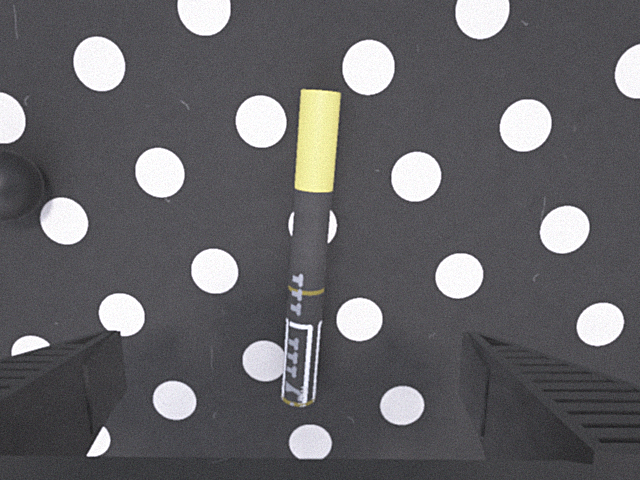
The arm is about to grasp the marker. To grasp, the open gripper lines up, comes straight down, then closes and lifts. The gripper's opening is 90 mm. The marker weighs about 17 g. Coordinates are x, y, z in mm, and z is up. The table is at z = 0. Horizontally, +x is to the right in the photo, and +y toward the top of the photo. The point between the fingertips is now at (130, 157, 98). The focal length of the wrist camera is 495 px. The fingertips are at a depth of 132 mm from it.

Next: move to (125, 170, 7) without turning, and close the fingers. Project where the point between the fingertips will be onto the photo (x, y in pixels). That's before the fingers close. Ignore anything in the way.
(293, 235)

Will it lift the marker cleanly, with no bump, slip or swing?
Yes.

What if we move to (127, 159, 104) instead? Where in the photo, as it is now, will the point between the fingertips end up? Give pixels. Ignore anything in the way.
(278, 366)

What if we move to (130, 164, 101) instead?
(290, 340)

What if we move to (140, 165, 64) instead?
(328, 288)

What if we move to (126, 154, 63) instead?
(287, 319)

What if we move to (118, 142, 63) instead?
(262, 352)

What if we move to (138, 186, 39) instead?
(324, 213)

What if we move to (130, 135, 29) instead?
(304, 328)
